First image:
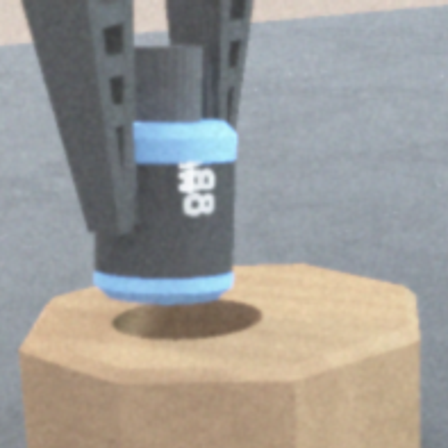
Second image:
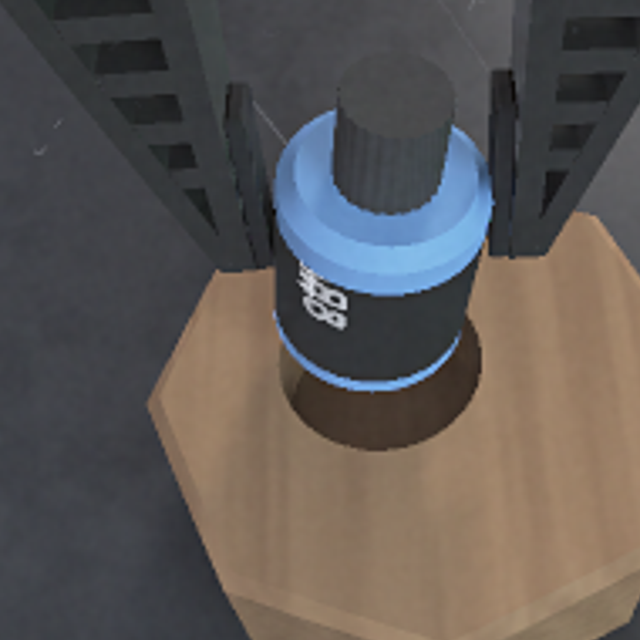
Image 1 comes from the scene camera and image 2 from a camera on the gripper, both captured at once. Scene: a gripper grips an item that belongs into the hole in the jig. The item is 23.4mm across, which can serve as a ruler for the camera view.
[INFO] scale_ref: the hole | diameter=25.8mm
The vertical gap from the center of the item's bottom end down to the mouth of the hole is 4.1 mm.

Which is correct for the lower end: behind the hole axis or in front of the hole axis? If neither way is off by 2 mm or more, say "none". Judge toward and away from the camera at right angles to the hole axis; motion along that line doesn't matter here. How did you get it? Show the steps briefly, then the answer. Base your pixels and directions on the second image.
The second image: lower end at (368, 316), hole at (380, 358)
The first image: lower end at (163, 295), hole at (187, 318)
Let g be the gap along the axis, d the offset away from the second image's camera, and s the offset to the right in the second image
s ≈ -0.9 mm
In the second image it looks 5.4 mm out along the axis: 0.51 g + 0.86 d + 0.01 s = 5.4
In the first image it looks 4.2 mm out along the axis: 0.96 g + 0.12 d + 0.24 s = 4.2
Solving: g = 4.1 mm, d = 3.8 mm
=> behind

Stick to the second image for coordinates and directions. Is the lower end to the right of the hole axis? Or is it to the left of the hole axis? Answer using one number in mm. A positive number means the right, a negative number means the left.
-0.9

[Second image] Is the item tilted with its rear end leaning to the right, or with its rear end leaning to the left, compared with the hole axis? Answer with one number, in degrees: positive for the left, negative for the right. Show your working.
Lower end at (368, 316)
30 mm back along its center line: (387, 163)
If it were straight, that would be at (351, 162)
The difference has a component of 36.6 px to the right
At about 9.6 px/mm, that's 36.6 / 9.6 = 3.8 mm
Its rear end leans asin(3.8 / 30) = 7° that way, so its lower end points to the left
=> -7
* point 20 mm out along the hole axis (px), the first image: (181, 201)
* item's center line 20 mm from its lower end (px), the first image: (164, 175)
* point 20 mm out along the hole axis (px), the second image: (370, 268)
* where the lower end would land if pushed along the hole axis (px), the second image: (370, 333)
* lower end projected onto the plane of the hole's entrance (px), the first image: (164, 318)

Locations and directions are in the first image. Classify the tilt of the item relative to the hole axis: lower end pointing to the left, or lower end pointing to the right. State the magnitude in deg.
4° left

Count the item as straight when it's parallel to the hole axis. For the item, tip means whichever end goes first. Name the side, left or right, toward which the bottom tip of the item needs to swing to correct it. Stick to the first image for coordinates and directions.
right

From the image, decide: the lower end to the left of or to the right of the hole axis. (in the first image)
left

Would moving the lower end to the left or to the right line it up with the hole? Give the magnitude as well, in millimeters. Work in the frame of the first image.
3.9 mm right

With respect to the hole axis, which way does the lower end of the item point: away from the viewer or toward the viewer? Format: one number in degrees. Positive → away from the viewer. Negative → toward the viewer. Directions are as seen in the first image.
-6

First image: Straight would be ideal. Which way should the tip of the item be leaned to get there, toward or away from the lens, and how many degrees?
Away from the lens, 6°
